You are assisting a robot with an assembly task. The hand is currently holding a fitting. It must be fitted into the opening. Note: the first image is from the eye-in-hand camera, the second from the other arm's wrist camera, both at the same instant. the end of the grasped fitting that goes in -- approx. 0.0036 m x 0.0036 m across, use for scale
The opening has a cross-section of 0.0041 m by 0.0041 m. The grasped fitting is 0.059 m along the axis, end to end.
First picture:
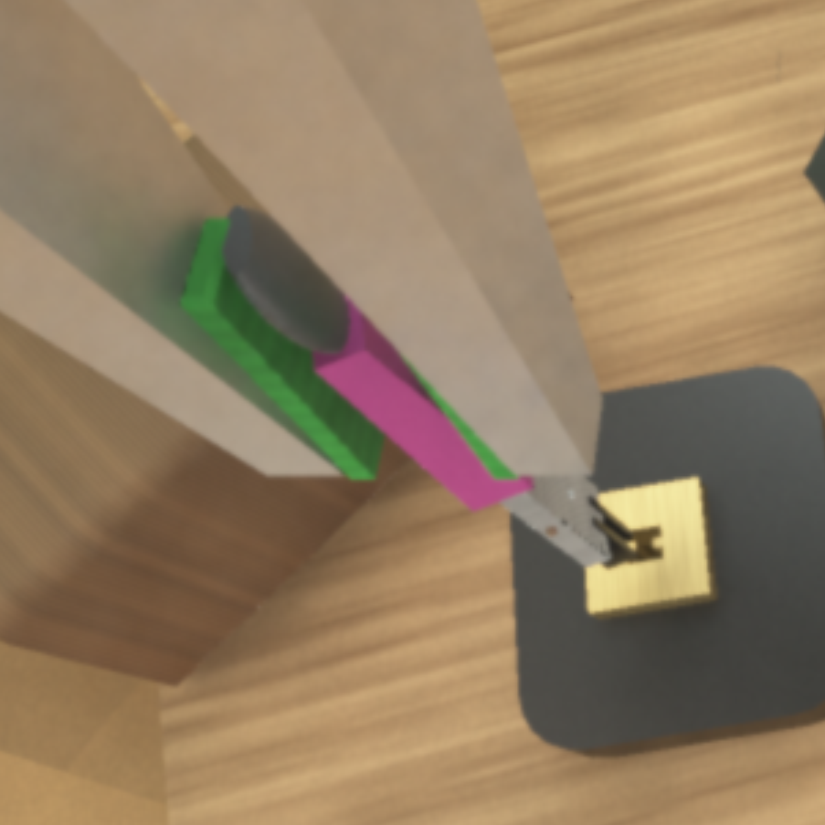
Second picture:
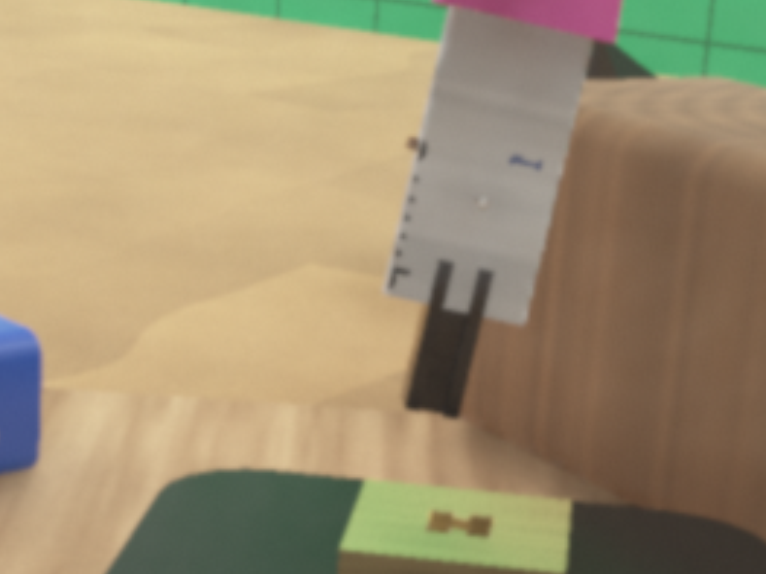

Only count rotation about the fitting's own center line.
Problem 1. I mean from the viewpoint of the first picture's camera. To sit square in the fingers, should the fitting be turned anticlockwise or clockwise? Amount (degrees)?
Clockwise, 17°
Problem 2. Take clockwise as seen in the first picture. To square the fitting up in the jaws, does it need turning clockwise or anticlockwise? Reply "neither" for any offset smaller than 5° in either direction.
Clockwise
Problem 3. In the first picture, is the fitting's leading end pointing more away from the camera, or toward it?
Away
